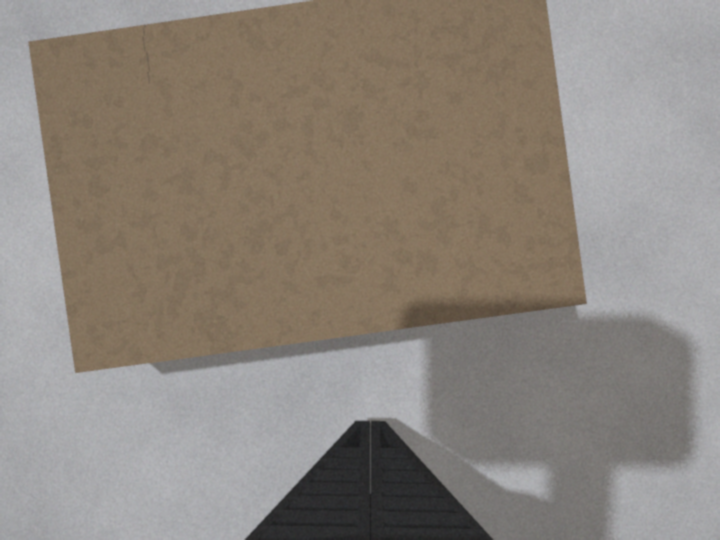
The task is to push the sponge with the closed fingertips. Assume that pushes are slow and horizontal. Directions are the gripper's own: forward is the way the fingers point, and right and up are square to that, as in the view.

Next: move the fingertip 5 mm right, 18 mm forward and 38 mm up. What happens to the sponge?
It slides, and turns counterclockwise by about 15° (seen from above).

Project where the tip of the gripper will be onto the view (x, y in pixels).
(392, 251)

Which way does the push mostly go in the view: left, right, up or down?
up

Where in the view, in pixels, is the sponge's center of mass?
(313, 182)
